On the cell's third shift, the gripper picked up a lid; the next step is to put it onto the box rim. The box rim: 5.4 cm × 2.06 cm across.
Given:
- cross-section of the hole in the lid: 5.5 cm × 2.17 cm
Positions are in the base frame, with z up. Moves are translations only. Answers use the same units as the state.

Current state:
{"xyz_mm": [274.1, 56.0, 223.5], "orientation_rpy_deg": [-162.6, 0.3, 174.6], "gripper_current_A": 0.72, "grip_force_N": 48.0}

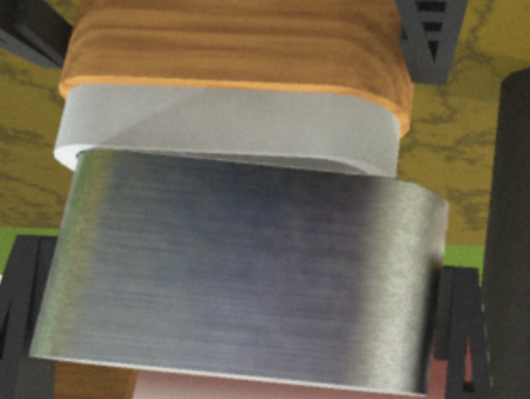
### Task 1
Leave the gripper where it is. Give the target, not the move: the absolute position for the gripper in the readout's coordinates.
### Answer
[274.1, 56.0, 223.5]
